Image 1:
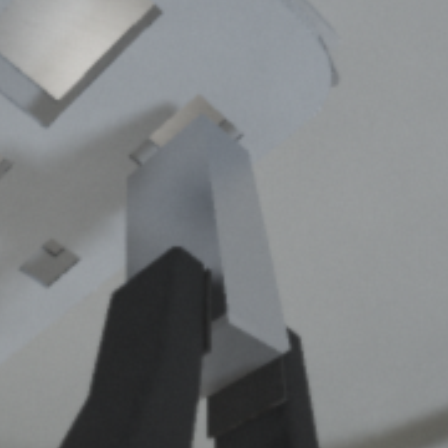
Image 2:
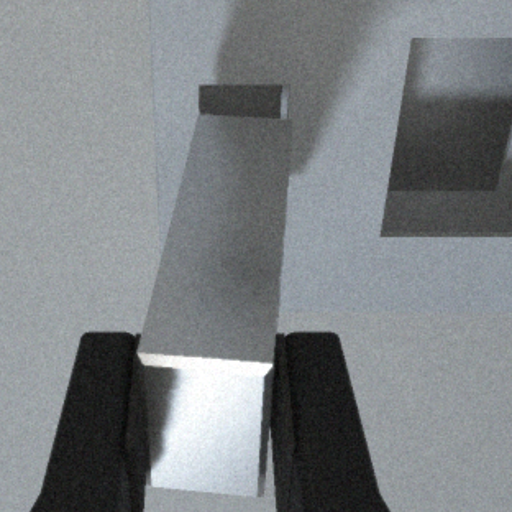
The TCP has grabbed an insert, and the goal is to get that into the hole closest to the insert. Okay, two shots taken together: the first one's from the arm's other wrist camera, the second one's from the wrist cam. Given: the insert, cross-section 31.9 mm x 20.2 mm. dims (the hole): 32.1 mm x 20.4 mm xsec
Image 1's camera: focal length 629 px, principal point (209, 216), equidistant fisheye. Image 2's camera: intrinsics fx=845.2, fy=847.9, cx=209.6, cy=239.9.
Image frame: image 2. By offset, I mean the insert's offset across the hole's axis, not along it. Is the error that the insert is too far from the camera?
Yes
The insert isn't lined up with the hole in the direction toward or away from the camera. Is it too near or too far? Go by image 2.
Too far
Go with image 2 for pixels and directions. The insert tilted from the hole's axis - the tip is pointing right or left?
right
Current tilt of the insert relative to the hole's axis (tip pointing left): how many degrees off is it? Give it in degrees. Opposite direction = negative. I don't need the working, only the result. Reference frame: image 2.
-7
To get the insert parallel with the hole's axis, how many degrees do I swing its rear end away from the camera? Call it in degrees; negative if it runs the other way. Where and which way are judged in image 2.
1
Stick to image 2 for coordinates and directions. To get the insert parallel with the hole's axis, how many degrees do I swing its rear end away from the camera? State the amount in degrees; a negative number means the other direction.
1
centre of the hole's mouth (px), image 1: (185, 145)
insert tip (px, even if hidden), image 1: (187, 161)
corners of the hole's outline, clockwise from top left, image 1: (128, 156), (198, 93), (244, 135), (173, 193)
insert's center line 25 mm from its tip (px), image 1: (192, 218)
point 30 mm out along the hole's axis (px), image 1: (182, 201)
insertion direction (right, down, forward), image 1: [-0.01, -0.61, 0.79]
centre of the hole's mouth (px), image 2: (242, 146)
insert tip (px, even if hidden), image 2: (244, 176)
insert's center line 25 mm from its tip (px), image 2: (233, 244)
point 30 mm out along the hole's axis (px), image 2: (247, 223)
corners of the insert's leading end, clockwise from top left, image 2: (204, 116), (287, 121), (280, 231), (205, 225)
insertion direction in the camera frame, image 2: [0.00, -0.62, 0.78]
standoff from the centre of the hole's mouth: 10.8 mm
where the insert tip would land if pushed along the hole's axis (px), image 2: (242, 150)
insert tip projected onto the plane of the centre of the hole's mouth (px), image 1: (187, 143)
